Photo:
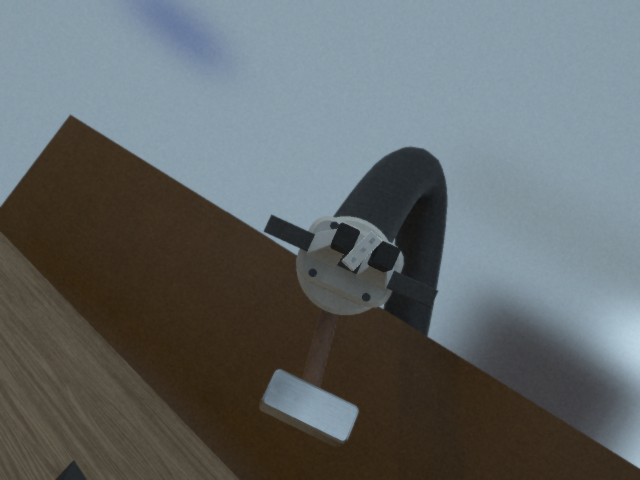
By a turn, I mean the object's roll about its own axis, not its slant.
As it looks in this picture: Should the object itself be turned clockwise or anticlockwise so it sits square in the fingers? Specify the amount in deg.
anticlockwise, 20 degrees

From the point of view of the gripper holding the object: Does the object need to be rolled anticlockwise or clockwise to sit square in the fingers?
clockwise

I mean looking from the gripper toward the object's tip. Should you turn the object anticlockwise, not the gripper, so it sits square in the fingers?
no

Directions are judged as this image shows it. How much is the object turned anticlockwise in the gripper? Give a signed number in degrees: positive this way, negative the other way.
-20
